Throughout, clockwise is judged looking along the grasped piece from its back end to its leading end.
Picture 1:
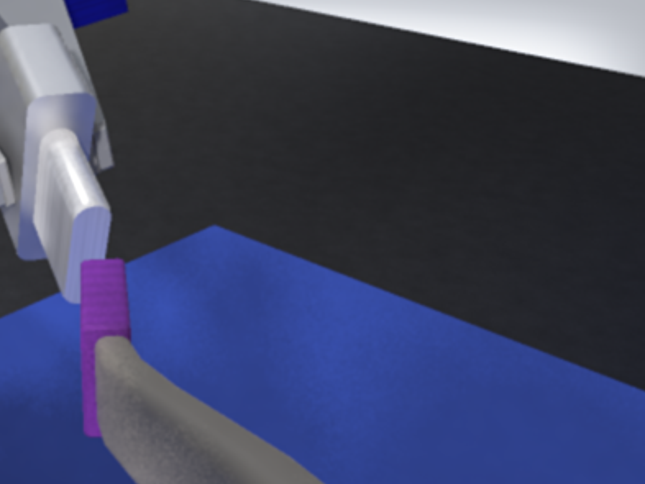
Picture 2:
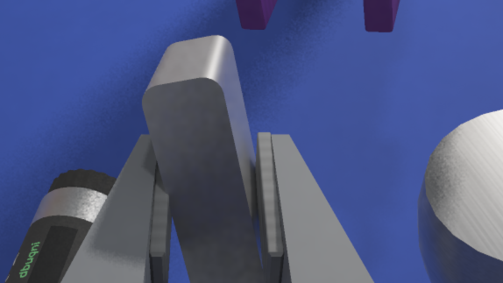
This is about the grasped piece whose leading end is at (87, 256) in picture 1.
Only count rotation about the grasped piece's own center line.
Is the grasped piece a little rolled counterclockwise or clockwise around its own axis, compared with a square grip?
Counterclockwise
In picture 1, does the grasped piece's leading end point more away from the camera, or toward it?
Toward
